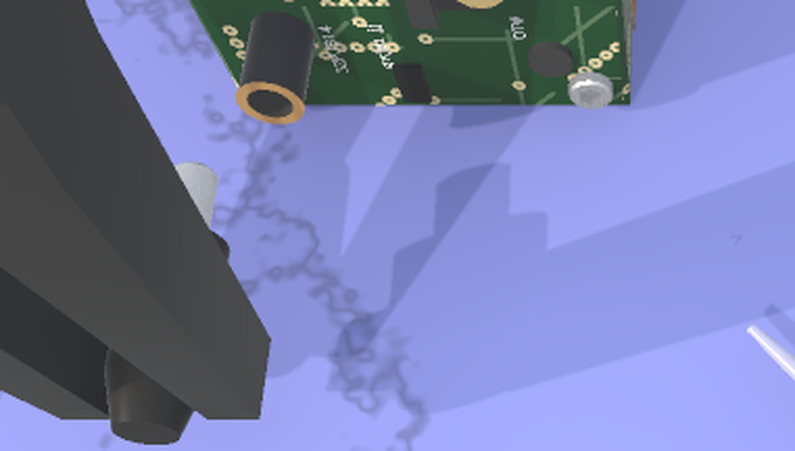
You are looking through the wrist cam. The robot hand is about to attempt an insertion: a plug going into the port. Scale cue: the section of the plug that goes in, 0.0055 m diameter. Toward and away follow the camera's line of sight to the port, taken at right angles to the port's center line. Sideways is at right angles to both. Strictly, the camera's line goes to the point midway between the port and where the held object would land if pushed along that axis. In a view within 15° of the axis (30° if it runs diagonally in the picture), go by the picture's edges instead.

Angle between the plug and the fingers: 86°
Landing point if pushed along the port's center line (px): (212, 94)
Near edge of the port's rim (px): (273, 90)
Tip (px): (196, 170)
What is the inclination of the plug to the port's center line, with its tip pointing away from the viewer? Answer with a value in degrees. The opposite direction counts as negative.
+1
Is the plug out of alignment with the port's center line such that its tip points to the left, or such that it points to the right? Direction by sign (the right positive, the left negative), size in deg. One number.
-1
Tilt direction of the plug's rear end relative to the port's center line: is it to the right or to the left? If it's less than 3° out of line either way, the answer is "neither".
neither
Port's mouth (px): (270, 103)
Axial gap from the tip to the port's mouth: 12.0 mm
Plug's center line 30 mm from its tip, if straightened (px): (150, 384)
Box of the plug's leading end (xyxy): [180, 161, 212, 179]
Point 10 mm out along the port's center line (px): (258, 166)
